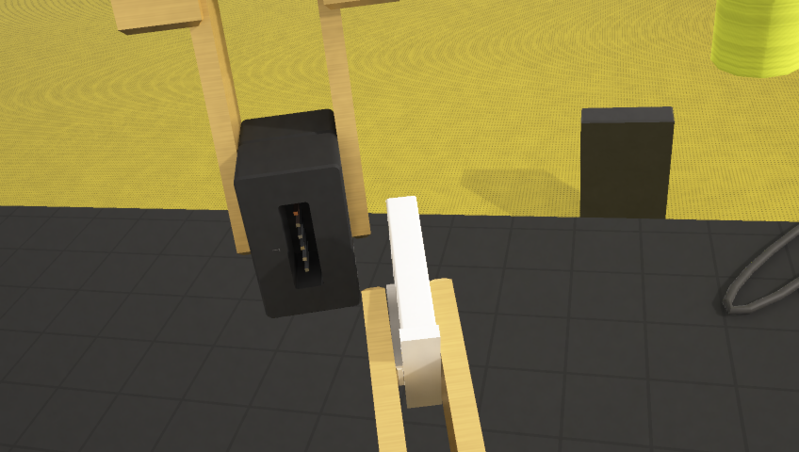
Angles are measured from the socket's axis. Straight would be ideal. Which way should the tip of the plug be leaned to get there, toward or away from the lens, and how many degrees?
Away from the lens, 14.5°

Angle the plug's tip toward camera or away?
away

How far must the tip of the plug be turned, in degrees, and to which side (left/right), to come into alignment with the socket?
2.7 degrees, left

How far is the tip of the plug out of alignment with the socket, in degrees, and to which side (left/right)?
2.7 degrees, right

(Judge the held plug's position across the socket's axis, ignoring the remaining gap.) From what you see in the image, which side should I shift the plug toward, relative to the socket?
The left

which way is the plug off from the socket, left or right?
right

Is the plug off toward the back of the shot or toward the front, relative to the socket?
Toward the front
